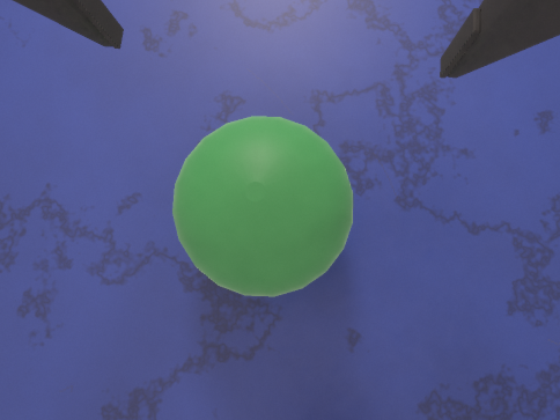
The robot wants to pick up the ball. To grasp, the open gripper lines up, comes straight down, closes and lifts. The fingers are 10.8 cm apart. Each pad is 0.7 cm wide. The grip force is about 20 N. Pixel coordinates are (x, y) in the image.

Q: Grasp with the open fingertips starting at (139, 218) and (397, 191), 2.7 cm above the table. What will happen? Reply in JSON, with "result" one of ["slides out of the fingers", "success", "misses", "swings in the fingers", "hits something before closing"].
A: {"result": "success"}
